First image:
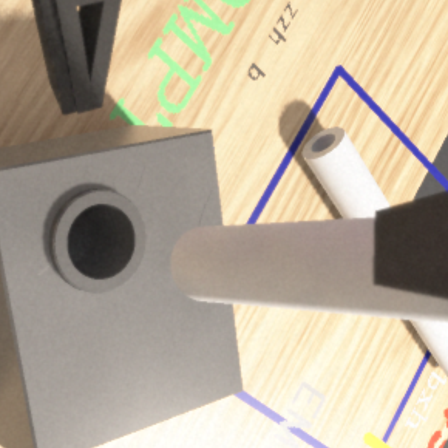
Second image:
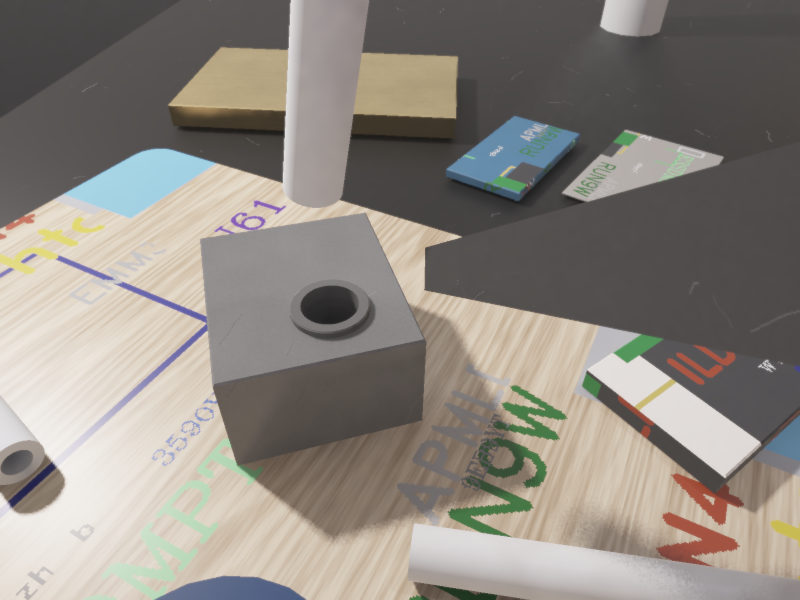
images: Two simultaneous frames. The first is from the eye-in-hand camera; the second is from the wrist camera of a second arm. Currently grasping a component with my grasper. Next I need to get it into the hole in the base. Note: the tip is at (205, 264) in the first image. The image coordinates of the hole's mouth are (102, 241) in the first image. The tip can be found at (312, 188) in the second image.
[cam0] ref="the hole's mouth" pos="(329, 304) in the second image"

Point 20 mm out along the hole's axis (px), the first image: (149, 253)
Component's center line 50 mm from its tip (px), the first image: (344, 266)
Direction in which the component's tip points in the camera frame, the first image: [-0.53, -0.04, 0.85]
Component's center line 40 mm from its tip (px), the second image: (327, 24)
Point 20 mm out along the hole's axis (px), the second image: (324, 247)
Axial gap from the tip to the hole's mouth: 38 mm
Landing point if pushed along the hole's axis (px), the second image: (324, 304)
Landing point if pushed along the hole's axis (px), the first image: (107, 241)
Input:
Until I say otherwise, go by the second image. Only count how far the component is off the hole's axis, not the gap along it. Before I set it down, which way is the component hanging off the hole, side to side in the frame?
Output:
Left
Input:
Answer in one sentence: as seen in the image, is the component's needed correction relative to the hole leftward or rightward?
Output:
Its needed correction is rightward.
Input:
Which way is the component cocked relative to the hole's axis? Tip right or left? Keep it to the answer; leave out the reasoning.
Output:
Left
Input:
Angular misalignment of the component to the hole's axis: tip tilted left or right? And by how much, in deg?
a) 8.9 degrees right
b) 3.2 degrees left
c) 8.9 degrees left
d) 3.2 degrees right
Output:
c
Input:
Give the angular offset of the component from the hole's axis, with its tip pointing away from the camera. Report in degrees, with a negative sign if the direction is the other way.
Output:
8.0
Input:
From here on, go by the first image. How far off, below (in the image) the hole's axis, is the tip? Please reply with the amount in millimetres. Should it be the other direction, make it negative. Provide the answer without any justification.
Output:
0
